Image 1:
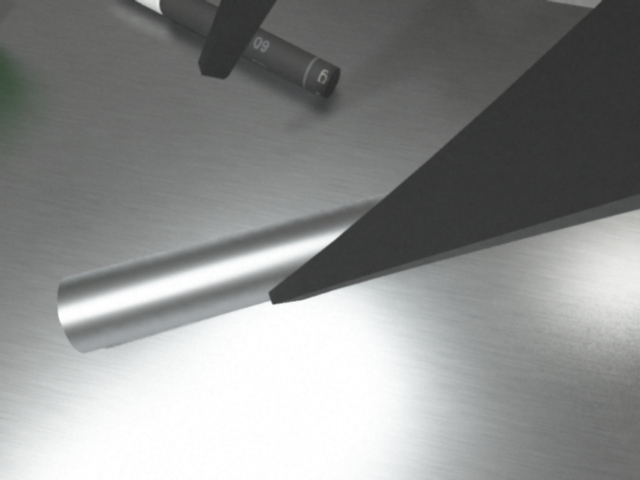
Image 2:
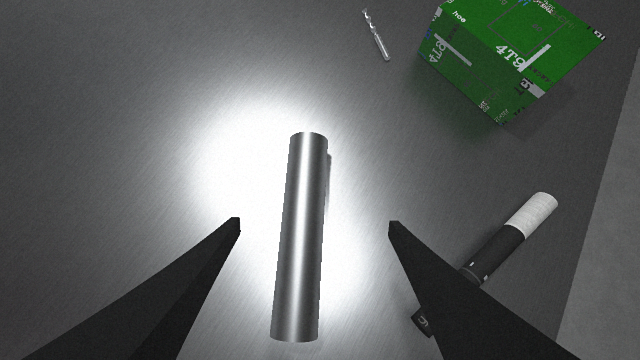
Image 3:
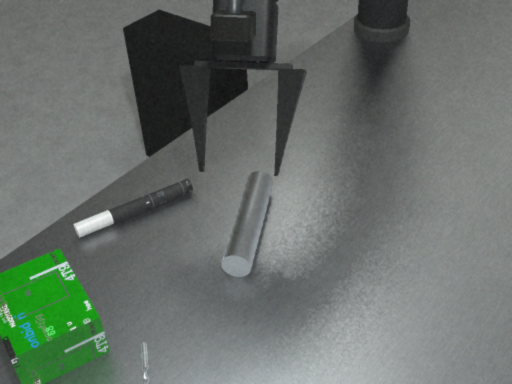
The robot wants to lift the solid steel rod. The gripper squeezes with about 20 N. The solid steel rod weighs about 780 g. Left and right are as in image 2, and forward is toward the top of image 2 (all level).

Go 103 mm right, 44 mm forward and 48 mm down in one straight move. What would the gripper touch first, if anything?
Nothing
